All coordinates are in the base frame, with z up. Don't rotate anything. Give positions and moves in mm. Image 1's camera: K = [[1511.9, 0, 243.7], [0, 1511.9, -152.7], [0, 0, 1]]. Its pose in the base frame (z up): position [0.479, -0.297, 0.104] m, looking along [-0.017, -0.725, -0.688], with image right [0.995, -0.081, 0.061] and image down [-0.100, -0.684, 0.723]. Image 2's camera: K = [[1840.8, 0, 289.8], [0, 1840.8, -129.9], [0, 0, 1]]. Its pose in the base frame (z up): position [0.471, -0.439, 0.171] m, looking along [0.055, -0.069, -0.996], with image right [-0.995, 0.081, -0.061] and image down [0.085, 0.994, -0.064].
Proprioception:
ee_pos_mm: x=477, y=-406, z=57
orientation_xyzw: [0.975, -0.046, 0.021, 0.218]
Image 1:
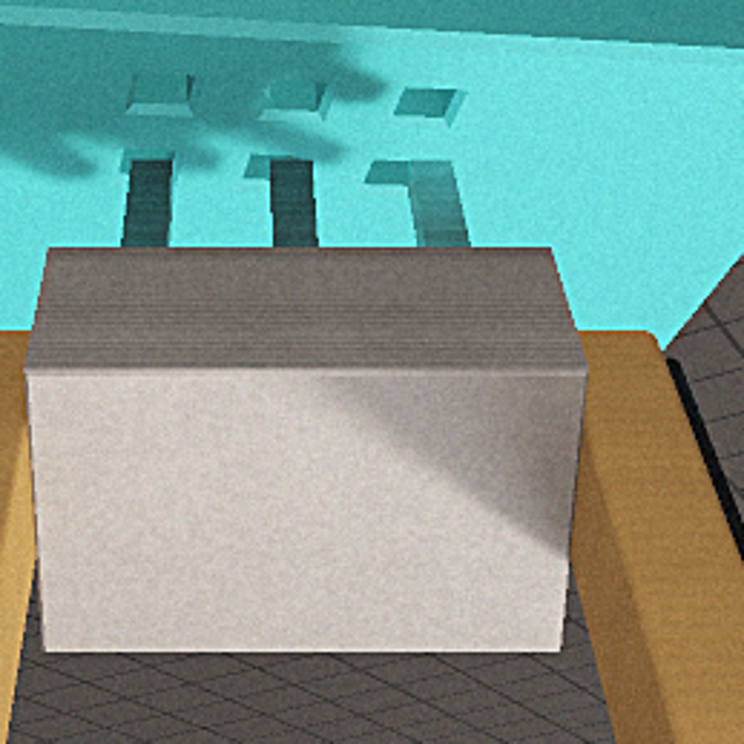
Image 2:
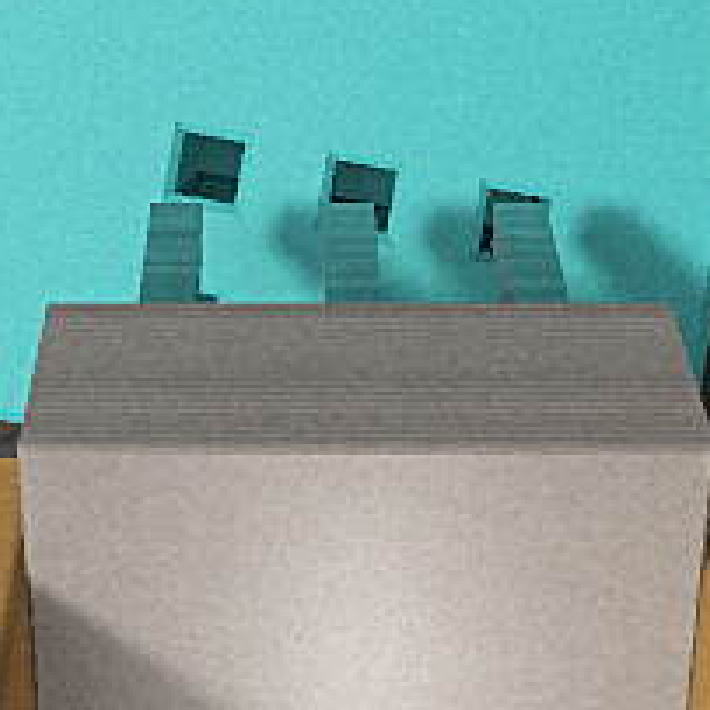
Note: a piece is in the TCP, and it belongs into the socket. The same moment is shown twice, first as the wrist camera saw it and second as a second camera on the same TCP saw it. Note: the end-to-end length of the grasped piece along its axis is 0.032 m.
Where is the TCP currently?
x=477, y=-406, z=57

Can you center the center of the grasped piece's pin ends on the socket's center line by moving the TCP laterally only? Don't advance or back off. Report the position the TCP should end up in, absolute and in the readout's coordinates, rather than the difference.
x=477, y=-406, z=57

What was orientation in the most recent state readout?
[0.975, -0.046, 0.021, 0.218]
